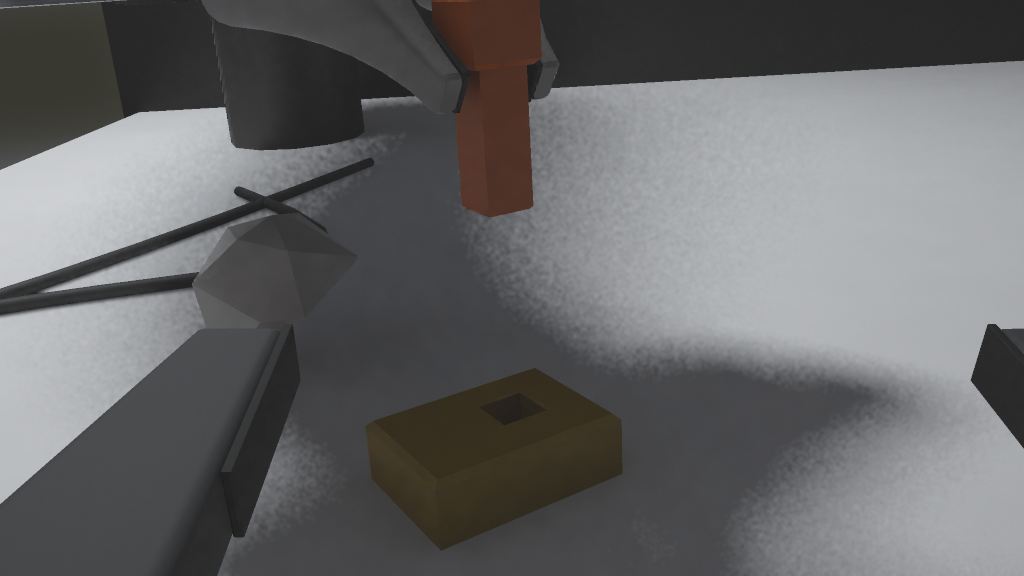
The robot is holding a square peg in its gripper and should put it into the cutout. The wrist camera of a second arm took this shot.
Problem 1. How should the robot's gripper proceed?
Move the square peg 0.6 mm to the right. Then push it straight in.

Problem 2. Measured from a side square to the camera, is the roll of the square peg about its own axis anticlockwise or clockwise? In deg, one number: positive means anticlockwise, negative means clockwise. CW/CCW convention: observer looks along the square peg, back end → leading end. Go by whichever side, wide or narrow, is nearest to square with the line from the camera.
31

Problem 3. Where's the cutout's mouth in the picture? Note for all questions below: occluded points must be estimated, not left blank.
[512, 406]

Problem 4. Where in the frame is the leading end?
[497, 208]

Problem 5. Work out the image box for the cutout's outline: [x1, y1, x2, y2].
[478, 390, 547, 423]

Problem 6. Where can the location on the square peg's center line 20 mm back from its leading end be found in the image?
[490, 92]

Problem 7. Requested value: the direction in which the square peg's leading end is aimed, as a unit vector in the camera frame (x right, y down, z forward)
[0.05, 0.94, 0.34]

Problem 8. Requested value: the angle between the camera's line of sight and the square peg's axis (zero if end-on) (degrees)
75

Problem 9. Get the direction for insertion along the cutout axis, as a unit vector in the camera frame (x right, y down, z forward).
[0.05, 0.94, 0.34]

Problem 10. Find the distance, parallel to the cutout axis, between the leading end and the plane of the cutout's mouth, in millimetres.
38.3 mm

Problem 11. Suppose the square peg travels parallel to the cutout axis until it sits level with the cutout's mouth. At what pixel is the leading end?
[509, 405]

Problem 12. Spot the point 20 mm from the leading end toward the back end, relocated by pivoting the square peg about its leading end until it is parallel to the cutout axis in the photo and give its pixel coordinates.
[490, 92]
